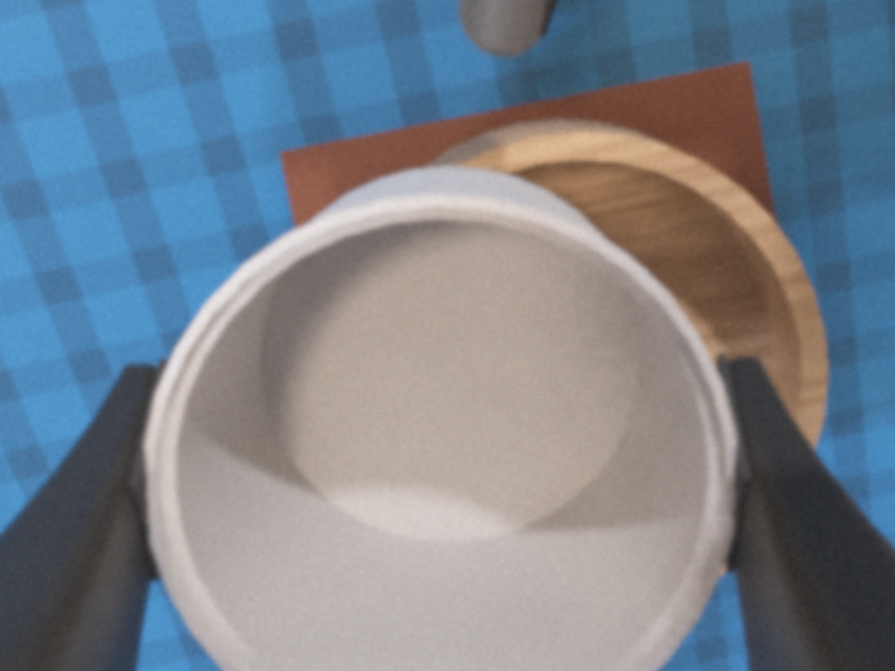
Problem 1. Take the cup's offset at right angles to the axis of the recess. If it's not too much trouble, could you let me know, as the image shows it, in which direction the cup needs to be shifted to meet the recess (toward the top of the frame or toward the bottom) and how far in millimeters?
Toward the bottom of the frame, 4 mm
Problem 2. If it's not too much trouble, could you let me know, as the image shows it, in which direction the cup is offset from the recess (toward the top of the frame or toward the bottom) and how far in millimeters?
Toward the top of the frame, 4 mm
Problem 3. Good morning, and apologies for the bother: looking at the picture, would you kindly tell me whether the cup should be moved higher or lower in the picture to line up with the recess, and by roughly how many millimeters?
Lower, by 4 mm
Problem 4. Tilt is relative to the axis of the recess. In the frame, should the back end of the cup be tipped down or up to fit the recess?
up
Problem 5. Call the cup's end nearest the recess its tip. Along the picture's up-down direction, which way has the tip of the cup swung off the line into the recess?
Upward
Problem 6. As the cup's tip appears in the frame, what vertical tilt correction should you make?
Tip tilted down
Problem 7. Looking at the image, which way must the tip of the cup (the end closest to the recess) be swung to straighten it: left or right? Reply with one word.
left
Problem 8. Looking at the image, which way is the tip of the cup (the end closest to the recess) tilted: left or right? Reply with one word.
right
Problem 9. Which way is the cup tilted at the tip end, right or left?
Right
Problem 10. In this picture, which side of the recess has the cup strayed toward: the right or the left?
It has strayed toward the left.
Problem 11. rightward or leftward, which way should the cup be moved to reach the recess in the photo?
rightward
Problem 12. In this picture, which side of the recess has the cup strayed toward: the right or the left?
It has strayed toward the left.
